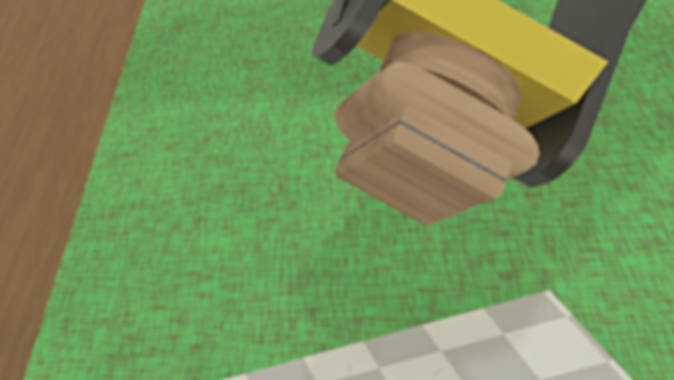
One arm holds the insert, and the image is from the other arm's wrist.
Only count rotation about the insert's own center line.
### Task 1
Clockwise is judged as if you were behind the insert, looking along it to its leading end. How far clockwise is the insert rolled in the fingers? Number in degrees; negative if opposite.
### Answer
3

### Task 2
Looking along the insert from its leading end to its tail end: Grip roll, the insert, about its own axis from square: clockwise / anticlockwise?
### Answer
Anticlockwise

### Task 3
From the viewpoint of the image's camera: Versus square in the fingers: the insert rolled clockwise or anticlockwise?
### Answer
Anticlockwise

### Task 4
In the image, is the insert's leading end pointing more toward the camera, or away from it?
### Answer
Toward
